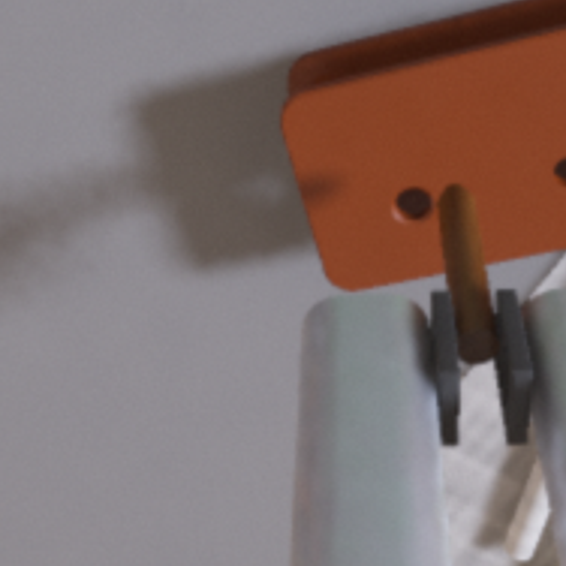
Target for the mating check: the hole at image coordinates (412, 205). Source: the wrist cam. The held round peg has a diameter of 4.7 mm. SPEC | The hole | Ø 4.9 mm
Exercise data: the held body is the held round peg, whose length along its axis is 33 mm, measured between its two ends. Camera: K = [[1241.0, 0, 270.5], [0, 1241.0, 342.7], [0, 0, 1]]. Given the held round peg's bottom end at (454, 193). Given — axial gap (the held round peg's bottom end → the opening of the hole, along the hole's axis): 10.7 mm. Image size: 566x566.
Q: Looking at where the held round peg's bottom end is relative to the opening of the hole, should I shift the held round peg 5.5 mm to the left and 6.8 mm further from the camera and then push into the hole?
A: Not yet. Tilt the held round peg's rear end 3 deg nearer to the camera, pivoting on its tip. Then make that move, and push it straight in.
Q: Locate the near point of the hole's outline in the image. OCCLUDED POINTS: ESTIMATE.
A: (411, 189)
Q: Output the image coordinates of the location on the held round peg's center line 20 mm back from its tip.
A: (467, 280)
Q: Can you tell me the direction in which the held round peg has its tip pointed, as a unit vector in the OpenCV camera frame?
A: [0.05, -0.59, 0.81]
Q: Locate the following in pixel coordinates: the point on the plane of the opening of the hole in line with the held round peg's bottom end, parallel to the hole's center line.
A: (451, 156)
